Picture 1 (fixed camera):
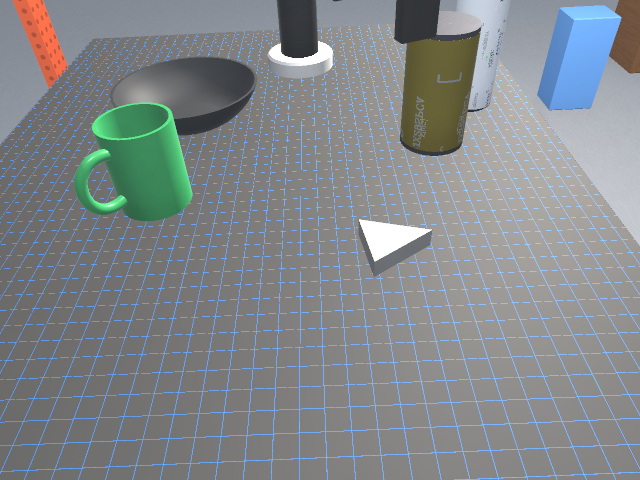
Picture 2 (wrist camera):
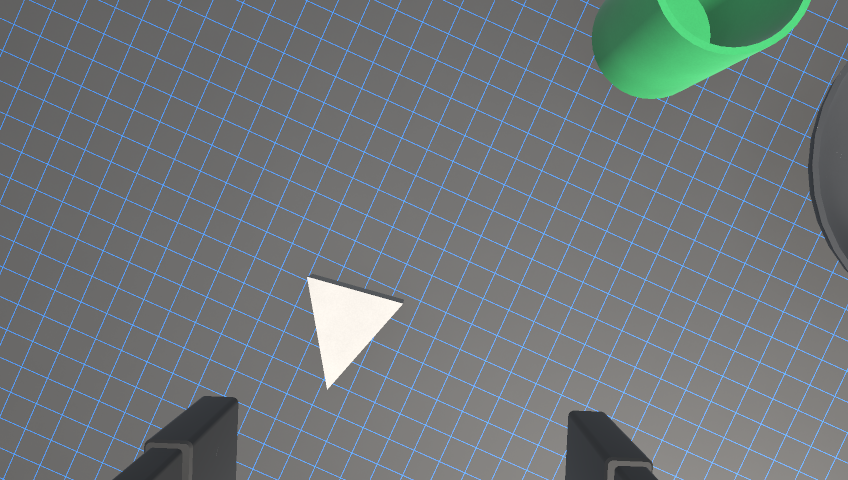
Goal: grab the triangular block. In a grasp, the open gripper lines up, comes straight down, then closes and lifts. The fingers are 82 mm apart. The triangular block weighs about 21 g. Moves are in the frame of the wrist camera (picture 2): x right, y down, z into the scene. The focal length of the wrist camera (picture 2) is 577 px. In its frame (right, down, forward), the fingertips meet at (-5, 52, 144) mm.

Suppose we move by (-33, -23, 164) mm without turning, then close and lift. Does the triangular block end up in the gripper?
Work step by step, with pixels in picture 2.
Open fingertips: (275, 292) and (428, 298)
Their height above the table: 10 mm
Way in: clear.
The fingers overlap it by 6 mm from their tips.
Width at the pads: 50 mm
Once gripped, the pads press on it head-on.
Weight: about 21 g
Center of mass: (347, 320), 13 mm horizontally from the middle of where it's gripped
The pads can hold that.
Answer: Yes.
